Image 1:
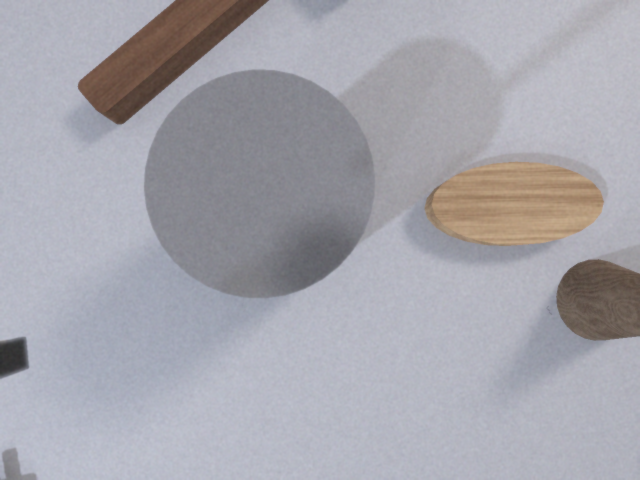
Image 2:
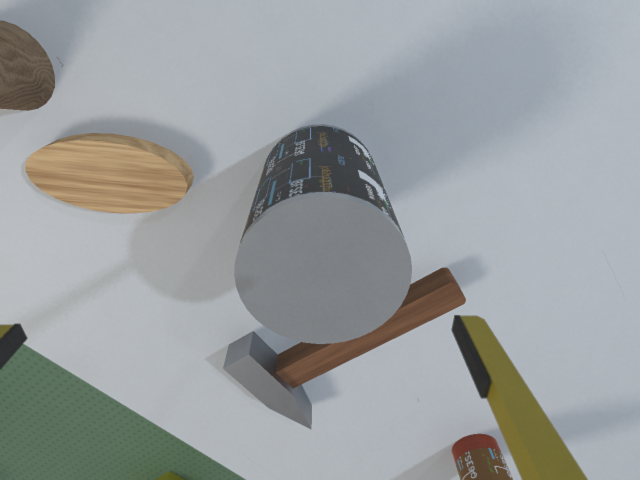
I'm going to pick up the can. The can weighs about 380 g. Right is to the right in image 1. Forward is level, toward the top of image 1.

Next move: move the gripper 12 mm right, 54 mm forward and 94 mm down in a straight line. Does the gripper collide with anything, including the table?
Yes.
